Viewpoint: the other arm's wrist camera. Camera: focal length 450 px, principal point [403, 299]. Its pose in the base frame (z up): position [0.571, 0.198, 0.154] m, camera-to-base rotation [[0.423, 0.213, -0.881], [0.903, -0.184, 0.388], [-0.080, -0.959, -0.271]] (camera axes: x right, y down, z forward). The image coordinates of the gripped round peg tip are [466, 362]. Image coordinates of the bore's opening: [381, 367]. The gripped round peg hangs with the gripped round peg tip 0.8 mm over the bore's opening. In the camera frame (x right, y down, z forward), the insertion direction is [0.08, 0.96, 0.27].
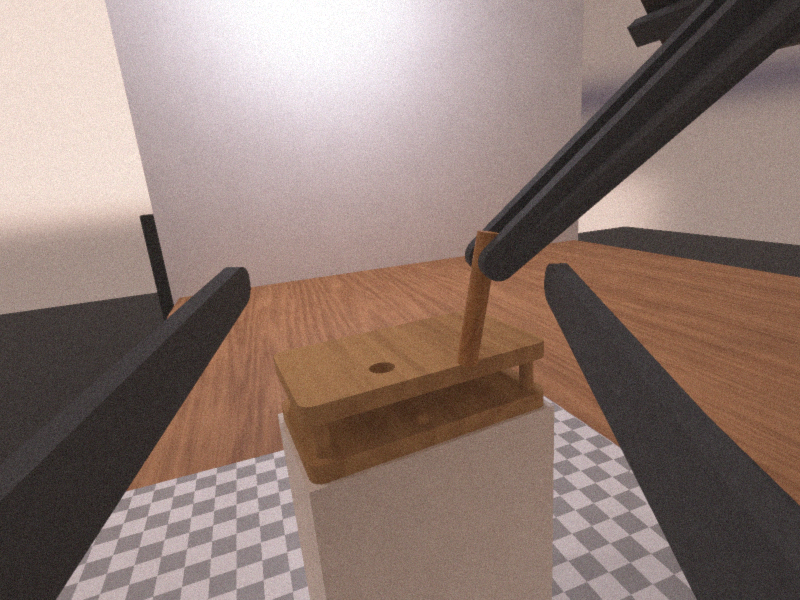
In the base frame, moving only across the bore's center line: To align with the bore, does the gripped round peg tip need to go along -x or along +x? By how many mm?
13.8 mm -x

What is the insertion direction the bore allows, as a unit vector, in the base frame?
[0.00, 0.00, -1.00]

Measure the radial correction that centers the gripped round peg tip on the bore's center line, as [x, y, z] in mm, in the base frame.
[-13.8, -23.3, 0.0]

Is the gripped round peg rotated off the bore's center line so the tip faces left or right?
left

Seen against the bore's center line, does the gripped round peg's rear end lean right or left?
right

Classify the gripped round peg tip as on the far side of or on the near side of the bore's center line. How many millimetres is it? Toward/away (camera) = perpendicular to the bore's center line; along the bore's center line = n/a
2.3 mm to the near side

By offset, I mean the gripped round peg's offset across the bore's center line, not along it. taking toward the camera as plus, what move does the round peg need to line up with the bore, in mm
-2.3 mm
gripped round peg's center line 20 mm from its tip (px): [476, 301]
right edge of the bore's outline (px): [395, 366]
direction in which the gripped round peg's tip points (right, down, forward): [-0.12, 0.96, 0.24]
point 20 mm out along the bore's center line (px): [375, 308]
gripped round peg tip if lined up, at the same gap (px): [381, 365]
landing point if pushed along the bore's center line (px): [467, 365]
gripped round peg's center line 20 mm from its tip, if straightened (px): [464, 301]
